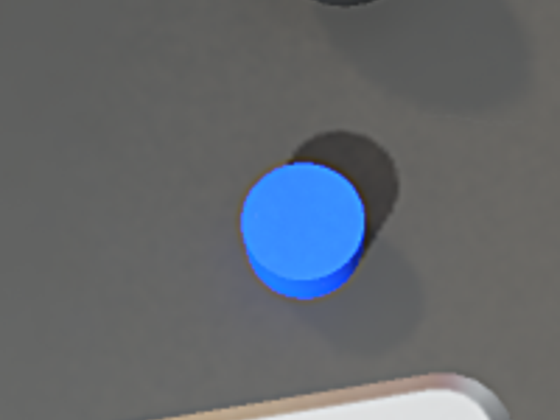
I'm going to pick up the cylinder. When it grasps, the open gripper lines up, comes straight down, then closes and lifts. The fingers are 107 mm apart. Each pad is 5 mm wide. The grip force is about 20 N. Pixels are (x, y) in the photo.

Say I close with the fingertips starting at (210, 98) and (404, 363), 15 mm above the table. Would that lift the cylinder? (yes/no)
yes
